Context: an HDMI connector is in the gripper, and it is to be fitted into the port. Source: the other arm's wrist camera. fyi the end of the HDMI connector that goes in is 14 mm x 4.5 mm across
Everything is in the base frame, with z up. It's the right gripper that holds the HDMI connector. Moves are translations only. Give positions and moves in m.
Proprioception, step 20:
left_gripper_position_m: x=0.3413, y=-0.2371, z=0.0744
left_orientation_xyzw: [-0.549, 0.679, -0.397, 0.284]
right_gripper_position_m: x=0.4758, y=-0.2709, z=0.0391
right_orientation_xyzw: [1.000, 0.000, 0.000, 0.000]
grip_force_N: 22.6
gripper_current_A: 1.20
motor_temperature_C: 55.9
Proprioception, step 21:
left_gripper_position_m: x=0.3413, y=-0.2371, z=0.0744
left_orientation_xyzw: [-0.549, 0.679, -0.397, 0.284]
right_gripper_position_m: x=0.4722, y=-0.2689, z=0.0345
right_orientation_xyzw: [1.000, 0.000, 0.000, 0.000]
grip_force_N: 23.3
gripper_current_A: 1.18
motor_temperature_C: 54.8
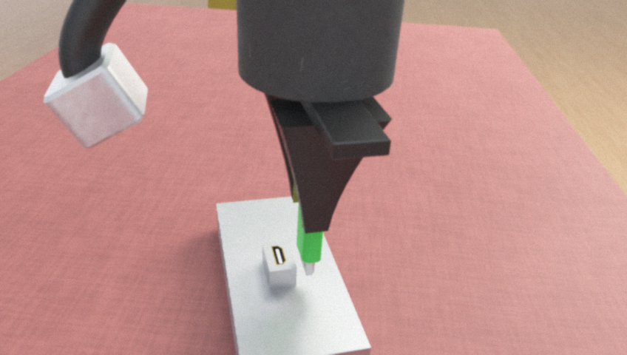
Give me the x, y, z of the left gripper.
x=0.3413, y=-0.2371, z=0.0744

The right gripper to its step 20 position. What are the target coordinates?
x=0.4758, y=-0.2709, z=0.0391
